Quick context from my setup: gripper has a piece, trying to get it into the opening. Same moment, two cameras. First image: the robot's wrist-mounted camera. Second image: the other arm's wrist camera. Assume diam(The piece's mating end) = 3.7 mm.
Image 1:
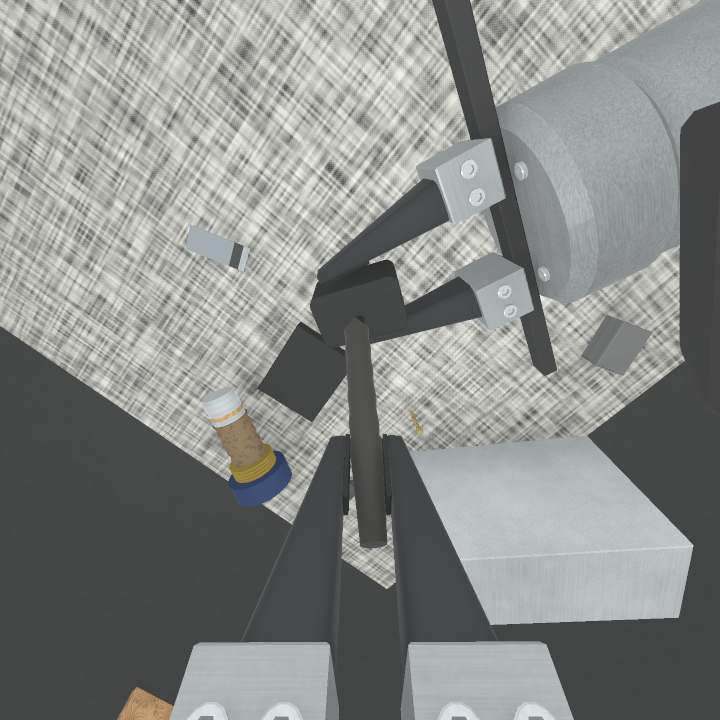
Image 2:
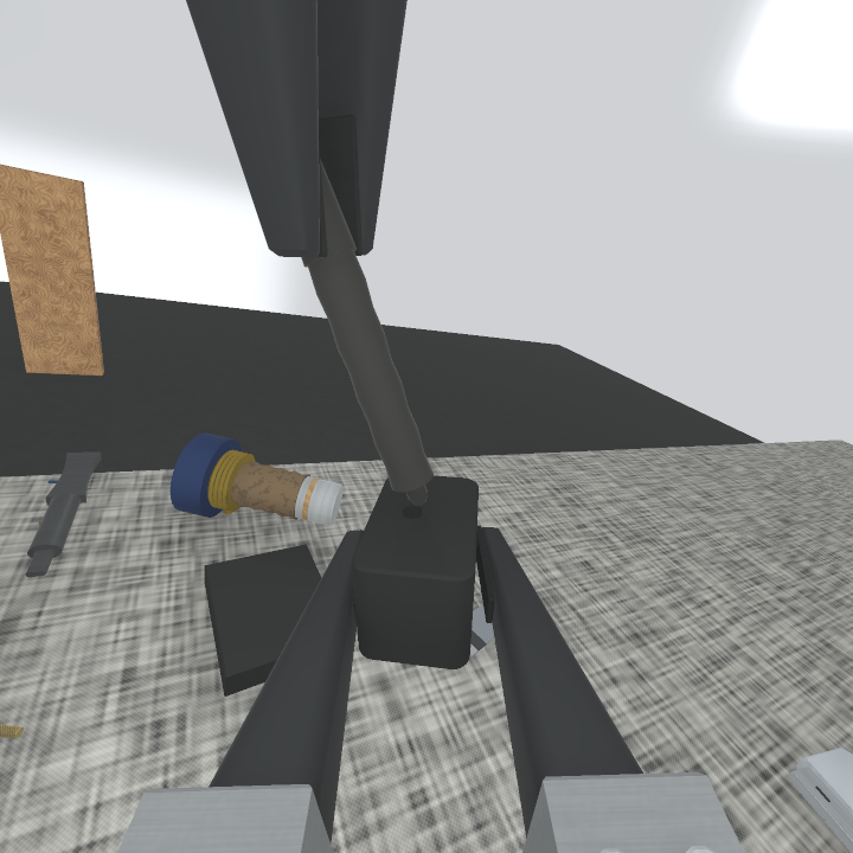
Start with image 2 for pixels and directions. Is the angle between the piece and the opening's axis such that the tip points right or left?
right

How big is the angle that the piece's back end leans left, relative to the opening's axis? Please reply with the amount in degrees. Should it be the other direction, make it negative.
18

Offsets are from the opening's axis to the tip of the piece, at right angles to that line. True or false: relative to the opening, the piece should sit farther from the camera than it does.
False

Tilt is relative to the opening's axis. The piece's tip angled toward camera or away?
toward

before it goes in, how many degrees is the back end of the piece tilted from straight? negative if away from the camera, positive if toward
-5°

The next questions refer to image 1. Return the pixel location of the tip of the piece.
(355, 320)

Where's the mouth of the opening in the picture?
(359, 321)

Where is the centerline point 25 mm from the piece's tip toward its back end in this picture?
(360, 381)

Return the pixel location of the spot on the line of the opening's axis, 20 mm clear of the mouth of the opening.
(359, 351)

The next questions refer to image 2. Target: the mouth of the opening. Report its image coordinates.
(412, 512)

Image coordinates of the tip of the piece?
(420, 502)

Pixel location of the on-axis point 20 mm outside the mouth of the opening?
(411, 408)

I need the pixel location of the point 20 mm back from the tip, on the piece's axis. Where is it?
(383, 401)

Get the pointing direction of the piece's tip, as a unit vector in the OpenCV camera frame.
[0.31, 0.90, 0.31]

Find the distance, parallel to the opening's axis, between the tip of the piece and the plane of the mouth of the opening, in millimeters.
2 mm

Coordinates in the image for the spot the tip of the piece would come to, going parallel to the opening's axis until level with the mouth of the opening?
(420, 509)

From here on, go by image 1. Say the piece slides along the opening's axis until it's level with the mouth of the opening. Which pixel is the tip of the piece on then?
(355, 318)
